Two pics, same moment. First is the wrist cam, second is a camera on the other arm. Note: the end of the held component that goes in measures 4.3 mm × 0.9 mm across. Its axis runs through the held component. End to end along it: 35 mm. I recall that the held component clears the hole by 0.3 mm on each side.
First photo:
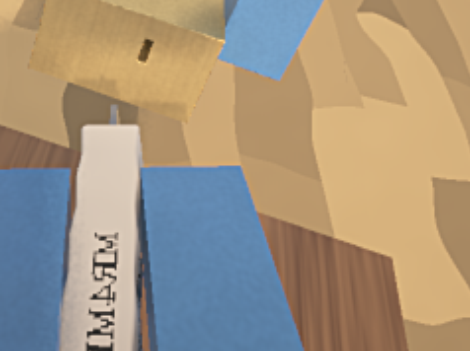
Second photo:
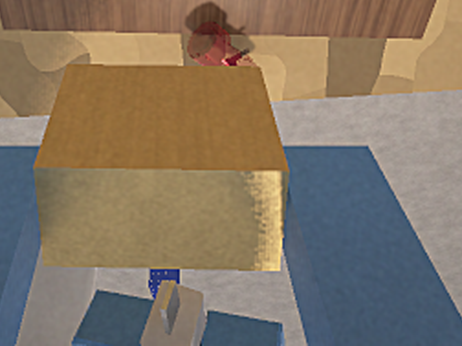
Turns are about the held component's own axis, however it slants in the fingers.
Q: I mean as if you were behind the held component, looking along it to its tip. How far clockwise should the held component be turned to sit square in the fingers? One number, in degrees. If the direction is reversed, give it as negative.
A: 6

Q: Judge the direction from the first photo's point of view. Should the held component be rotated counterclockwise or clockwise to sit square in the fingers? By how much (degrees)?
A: clockwise, 6 degrees
